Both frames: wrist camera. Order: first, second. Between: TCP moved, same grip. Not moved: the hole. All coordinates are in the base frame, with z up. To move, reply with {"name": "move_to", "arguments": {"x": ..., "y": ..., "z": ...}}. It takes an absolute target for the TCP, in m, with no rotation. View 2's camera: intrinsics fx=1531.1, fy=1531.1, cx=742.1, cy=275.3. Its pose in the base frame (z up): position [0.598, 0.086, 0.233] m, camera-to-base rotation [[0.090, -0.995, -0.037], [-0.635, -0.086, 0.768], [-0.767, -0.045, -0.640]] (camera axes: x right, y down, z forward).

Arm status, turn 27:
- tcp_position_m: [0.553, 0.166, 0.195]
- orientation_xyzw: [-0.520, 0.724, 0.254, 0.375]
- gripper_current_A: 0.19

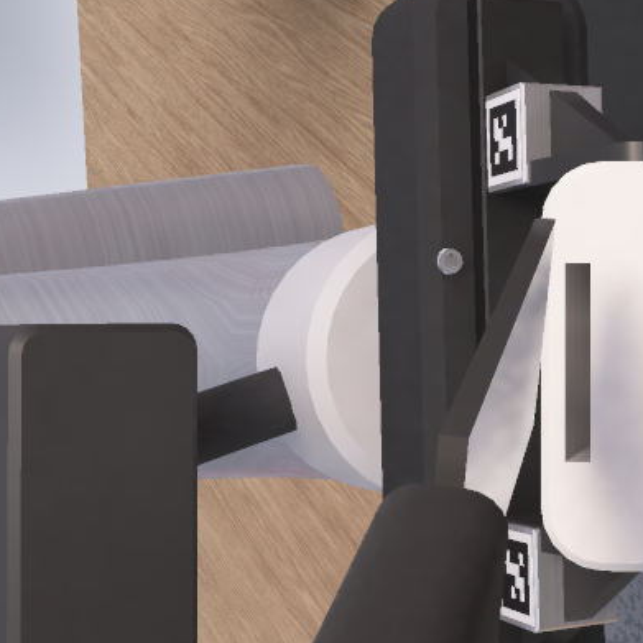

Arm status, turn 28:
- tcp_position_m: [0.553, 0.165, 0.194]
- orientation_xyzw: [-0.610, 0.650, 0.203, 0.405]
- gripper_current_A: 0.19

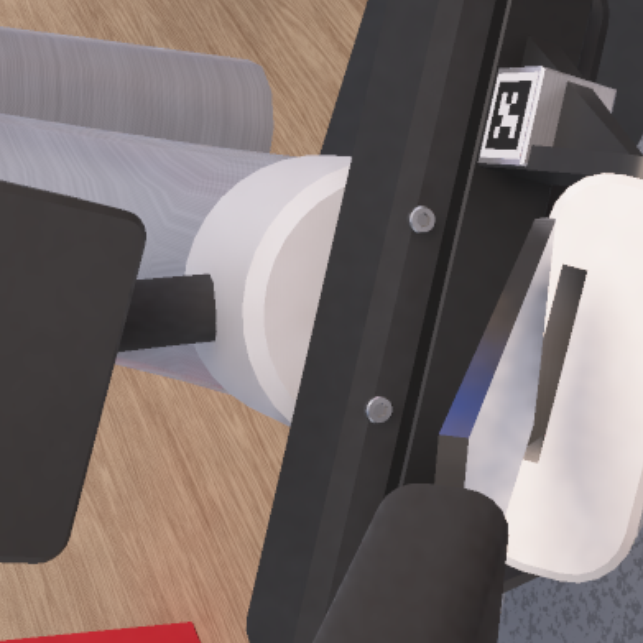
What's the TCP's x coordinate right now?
0.553

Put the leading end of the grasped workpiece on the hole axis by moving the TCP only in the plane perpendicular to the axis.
{"name": "move_to", "arguments": {"x": 0.544, "y": 0.165, "z": 0.195}}
